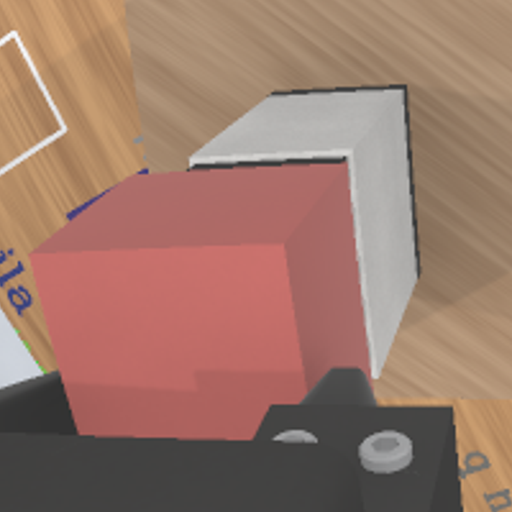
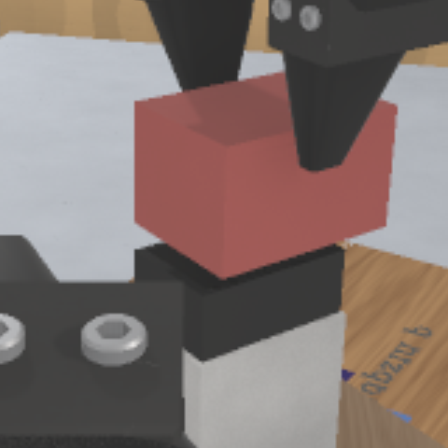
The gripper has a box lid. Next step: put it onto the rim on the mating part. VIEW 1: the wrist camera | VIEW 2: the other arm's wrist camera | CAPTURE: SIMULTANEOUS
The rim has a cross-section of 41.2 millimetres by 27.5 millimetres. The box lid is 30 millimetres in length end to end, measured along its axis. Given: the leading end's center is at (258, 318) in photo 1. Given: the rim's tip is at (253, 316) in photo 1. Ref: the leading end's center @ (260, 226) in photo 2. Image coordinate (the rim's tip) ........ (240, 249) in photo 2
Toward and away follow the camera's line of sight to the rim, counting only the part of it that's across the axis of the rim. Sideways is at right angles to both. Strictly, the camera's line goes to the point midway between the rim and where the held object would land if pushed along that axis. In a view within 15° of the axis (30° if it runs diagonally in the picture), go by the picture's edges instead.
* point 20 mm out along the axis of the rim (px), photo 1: (210, 380)
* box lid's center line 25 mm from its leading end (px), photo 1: (200, 406)
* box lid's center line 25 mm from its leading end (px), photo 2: (265, 123)
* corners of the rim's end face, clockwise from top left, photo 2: (134, 249), (271, 209), (345, 249), (203, 296)
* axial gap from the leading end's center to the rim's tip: 0.67 cm
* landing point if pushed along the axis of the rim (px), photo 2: (259, 252)
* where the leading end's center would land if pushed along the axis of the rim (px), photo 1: (271, 298)

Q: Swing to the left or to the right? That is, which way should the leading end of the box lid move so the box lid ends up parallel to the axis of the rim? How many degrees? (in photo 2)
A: 0 degrees

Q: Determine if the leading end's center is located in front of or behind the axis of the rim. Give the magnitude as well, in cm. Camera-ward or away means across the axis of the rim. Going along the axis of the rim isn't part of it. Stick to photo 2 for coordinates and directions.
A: in front, 0.08 cm

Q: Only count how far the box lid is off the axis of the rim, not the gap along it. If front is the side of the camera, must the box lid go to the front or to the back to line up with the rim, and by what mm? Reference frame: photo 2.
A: To the back, 0.8 mm.
